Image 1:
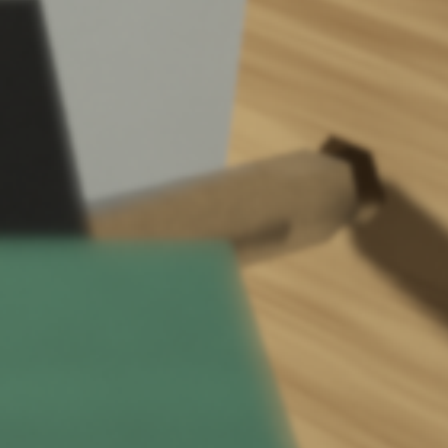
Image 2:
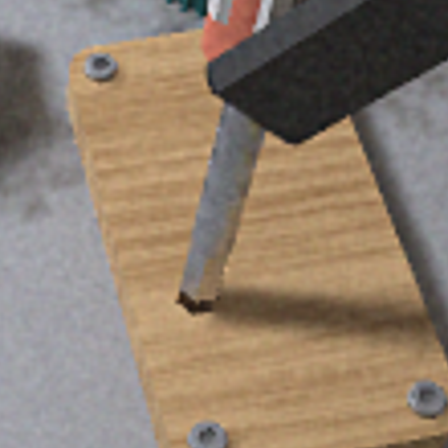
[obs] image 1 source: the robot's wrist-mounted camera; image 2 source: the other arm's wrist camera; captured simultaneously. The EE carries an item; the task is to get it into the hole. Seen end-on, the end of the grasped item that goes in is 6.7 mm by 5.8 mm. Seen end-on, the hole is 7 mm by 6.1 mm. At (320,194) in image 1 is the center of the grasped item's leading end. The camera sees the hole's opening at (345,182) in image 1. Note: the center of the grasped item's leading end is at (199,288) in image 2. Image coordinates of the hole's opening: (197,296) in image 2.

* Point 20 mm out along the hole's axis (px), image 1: (150,267)
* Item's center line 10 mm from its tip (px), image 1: (246,214)
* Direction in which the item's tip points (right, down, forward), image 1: [0.65, -0.15, 0.74]
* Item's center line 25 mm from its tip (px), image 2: (231,167)
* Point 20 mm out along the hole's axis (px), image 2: (212,227)
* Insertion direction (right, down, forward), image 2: [0.01, 0.51, 0.86]
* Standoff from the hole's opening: 0.28 cm
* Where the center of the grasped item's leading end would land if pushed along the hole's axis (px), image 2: (197,297)
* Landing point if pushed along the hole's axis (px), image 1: (345,183)

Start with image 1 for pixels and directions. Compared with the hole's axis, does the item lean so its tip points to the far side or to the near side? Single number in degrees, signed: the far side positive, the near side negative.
13

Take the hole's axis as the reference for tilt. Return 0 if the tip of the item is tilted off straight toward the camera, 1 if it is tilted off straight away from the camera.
1

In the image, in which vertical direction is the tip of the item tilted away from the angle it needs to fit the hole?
Down

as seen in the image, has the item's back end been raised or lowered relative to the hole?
it's been raised.

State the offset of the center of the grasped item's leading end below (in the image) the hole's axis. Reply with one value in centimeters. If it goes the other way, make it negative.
0.01

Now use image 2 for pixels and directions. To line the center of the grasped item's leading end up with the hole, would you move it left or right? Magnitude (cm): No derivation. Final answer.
0.01 cm left
